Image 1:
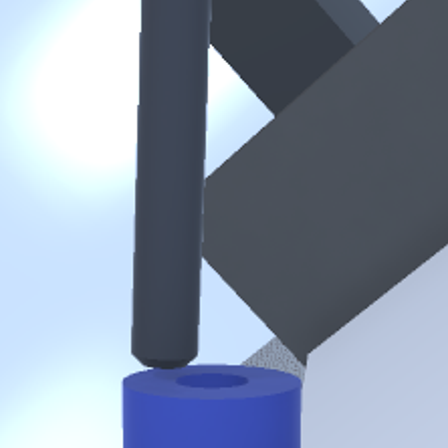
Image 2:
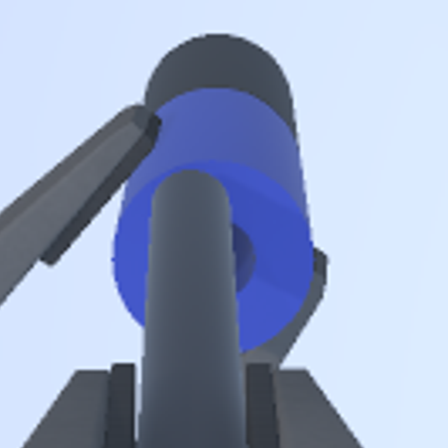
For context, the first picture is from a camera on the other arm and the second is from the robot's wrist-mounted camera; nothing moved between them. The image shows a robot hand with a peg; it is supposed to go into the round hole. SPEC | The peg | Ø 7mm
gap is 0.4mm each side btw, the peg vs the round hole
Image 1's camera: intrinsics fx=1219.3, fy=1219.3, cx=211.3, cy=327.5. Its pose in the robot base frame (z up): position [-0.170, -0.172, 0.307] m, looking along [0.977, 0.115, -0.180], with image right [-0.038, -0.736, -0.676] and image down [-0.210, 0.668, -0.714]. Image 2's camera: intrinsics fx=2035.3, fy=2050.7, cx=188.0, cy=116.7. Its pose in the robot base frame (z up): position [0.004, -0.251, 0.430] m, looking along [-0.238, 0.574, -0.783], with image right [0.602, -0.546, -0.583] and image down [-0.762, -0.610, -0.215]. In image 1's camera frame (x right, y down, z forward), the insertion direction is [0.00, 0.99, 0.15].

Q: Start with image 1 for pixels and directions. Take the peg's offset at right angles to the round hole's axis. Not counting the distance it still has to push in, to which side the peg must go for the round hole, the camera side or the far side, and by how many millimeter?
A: To the camera side, 3.0 mm.

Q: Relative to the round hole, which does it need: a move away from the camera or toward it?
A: toward

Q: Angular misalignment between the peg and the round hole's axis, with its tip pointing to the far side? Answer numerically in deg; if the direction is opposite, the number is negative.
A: 1

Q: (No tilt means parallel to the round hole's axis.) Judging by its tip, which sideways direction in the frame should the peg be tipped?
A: Right

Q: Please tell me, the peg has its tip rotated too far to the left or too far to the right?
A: Too far to the left.

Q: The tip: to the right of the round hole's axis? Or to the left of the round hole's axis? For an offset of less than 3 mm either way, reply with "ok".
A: Left

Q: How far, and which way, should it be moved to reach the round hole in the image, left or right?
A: 4.9 mm right
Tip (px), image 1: (164, 364)
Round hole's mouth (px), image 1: (211, 380)
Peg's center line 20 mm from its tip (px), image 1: (170, 172)
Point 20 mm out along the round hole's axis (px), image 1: (211, 184)
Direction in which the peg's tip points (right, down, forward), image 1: [-0.04, 0.99, 0.16]
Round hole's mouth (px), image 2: (212, 259)
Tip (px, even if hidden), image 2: (190, 204)
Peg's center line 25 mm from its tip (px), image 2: (191, 295)
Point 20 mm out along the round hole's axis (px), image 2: (210, 327)
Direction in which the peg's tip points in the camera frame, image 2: [0.00, -0.24, 0.97]
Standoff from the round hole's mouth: 0.11 cm
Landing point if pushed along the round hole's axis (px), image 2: (190, 200)
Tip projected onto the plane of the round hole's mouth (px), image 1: (164, 375)

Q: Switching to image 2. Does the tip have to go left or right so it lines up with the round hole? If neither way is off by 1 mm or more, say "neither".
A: Right

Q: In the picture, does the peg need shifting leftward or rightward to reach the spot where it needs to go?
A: It needs shifting rightward.
